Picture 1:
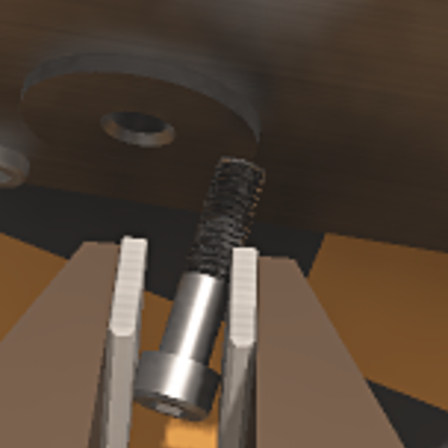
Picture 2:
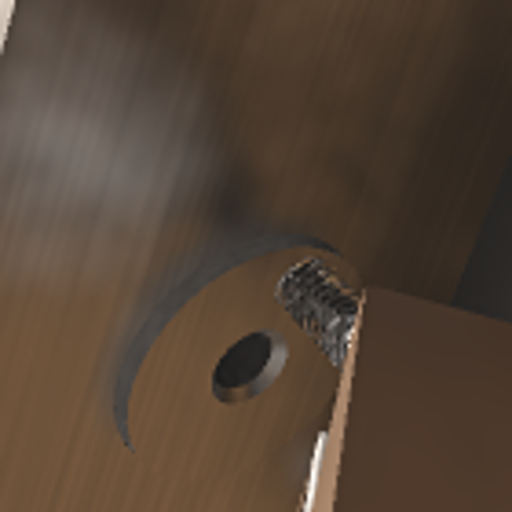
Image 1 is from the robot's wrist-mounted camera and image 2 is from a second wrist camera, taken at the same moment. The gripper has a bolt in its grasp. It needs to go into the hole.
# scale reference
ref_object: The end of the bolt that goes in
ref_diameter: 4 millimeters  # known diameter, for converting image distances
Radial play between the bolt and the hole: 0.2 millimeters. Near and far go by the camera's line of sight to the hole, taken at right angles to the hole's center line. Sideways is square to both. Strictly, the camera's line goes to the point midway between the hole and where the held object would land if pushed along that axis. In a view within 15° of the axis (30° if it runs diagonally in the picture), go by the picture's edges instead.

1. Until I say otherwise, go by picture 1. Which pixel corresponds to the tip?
x=242, y=167
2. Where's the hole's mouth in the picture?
x=137, y=128
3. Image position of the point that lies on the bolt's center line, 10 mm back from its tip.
x=204, y=289
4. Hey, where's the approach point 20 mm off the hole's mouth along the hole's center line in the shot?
x=89, y=373
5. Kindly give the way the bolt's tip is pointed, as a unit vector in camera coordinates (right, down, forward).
[0.30, -0.93, 0.22]
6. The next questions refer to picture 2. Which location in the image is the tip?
x=298, y=278
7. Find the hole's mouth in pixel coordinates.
x=249, y=367
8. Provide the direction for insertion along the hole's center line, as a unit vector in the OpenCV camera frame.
[-0.57, -0.59, 0.57]
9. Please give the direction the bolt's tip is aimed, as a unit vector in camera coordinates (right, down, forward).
[-0.60, -0.67, 0.44]
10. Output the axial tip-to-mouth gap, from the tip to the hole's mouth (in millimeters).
2.1
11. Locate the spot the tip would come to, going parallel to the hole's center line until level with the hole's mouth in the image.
x=280, y=260
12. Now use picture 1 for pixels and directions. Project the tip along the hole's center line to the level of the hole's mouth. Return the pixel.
x=246, y=143
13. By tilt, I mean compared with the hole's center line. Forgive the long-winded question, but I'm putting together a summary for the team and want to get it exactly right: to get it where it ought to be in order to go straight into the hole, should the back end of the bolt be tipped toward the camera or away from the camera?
Toward
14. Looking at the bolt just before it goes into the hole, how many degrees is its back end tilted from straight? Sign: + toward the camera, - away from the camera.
-6°
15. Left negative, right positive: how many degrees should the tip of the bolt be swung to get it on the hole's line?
-7°
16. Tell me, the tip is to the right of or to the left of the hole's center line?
Right
